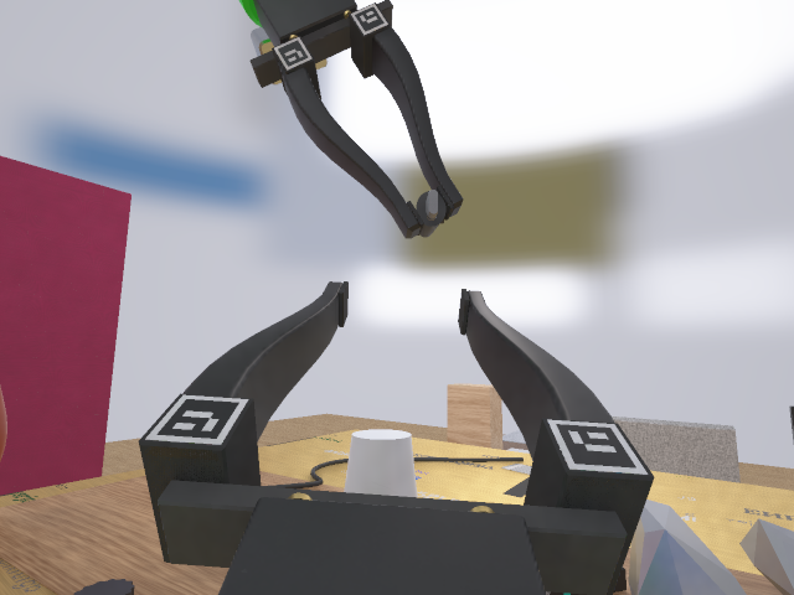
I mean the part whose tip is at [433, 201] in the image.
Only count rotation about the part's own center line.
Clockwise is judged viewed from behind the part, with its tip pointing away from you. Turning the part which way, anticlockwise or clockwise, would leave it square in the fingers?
clockwise

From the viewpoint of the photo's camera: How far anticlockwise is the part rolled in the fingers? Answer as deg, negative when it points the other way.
-31

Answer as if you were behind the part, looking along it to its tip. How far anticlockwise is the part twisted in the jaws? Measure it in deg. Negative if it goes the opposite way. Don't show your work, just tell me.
31
